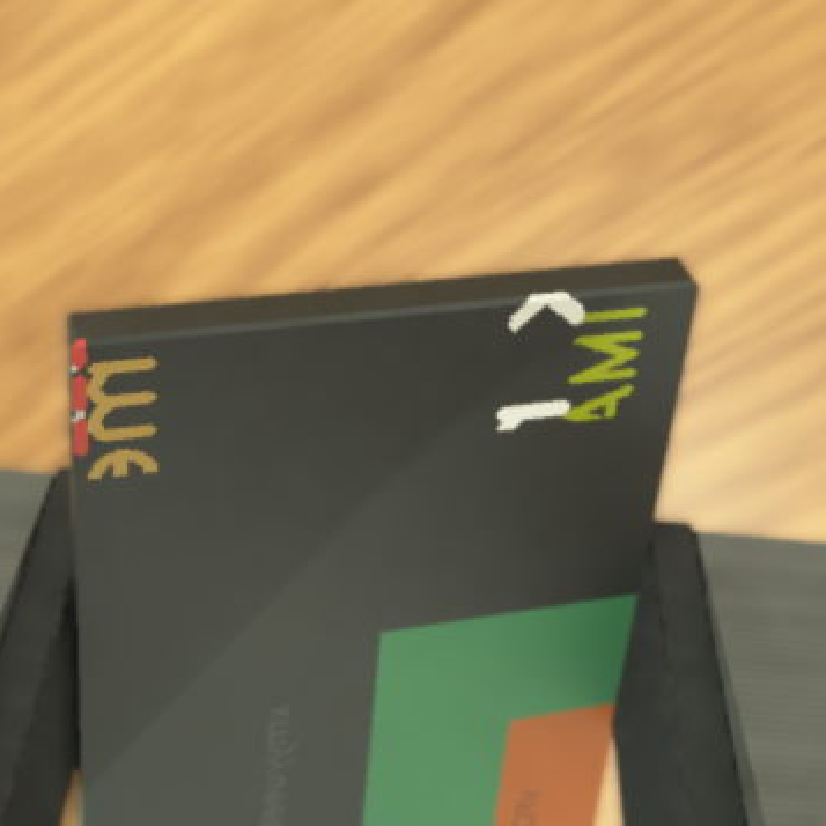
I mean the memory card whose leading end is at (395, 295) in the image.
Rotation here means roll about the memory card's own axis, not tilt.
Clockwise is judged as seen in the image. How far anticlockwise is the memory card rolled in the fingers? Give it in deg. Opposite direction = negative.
17

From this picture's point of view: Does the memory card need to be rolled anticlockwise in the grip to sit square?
No
